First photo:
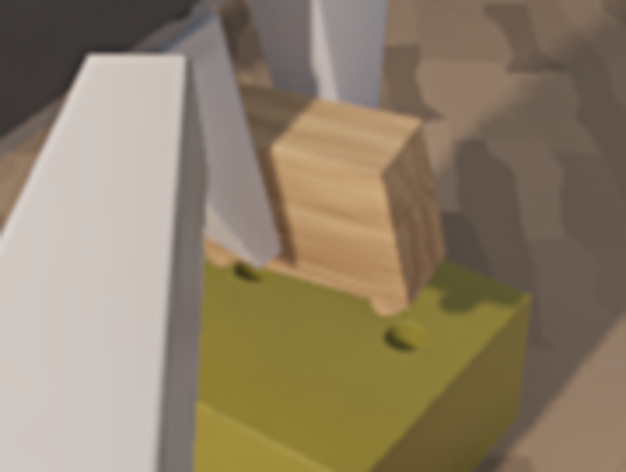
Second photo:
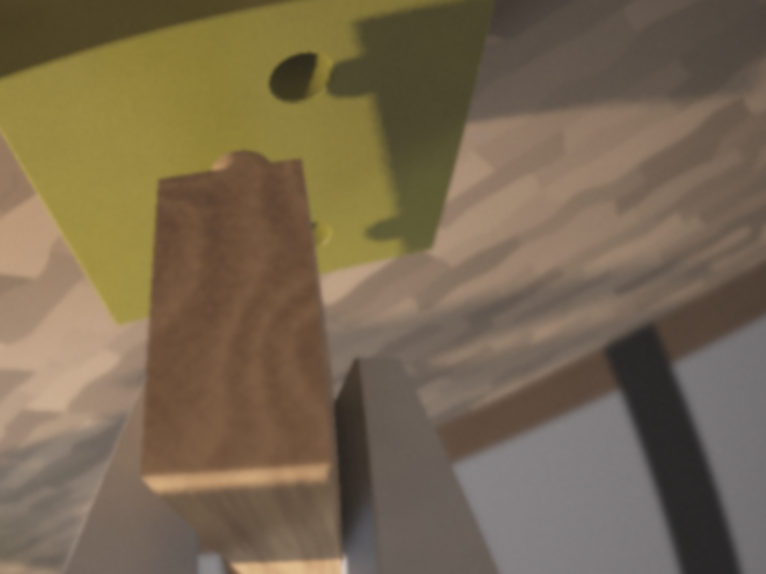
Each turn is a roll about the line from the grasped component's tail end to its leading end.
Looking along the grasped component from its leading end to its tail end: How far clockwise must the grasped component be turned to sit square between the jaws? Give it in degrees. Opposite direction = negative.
-14

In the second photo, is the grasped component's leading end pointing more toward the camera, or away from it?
away
